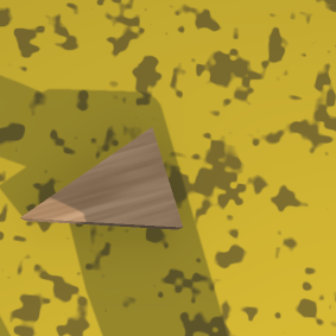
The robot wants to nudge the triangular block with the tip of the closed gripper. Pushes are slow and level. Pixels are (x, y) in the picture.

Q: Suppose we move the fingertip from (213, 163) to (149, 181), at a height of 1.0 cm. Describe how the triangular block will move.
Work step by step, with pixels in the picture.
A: In the picture, it goes mostly left.
The center of mass is at (118, 192).
The push's line passes through the center of mass.
Pushing left, through the center of mass, slides it with almost no turn.
Answer: It slides along with almost no turn.
